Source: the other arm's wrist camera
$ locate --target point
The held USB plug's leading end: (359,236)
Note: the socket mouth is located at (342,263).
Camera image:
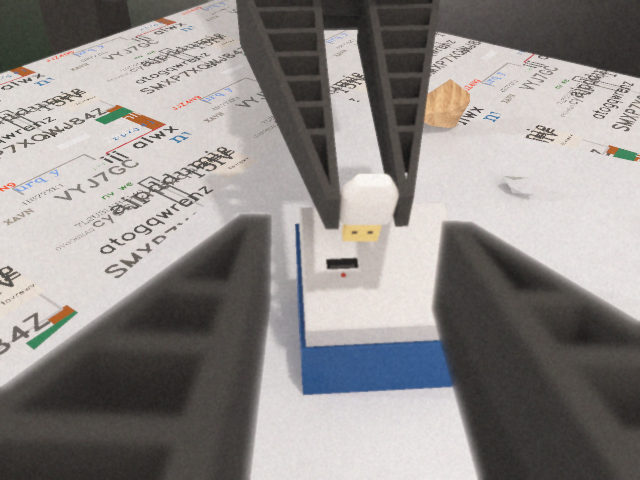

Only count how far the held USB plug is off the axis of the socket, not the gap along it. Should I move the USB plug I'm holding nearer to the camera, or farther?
I should move it farther.
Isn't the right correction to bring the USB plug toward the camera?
No
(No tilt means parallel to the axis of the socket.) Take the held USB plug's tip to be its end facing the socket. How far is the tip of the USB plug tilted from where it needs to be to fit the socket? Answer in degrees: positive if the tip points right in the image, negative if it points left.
-3°
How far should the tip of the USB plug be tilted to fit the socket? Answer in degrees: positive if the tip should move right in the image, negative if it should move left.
+3°
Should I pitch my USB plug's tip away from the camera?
Yes.
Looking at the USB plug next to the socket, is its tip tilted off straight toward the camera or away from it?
Its tip is tilted off toward the camera.
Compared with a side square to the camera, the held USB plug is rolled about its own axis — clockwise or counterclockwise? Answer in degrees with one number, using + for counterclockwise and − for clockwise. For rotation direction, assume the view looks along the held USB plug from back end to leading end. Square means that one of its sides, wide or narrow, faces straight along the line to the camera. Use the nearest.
17
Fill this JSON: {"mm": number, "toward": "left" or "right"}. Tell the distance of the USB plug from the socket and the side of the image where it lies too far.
{"mm": 5.0, "toward": "right"}
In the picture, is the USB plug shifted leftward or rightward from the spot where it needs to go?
It's shifted rightward.
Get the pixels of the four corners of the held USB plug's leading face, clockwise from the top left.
(341,231), (375,231), (377,241), (342,242)
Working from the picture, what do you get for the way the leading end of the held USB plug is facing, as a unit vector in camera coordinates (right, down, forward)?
[-0.09, 0.55, 0.83]
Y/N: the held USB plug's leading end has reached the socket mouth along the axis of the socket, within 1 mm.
No
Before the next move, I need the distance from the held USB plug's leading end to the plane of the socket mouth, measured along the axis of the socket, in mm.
28.7 mm
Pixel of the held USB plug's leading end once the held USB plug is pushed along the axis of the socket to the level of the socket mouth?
(353,276)
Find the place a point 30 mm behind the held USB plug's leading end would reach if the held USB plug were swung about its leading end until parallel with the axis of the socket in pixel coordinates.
(366,183)
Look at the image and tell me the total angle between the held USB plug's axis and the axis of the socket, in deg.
4 degrees
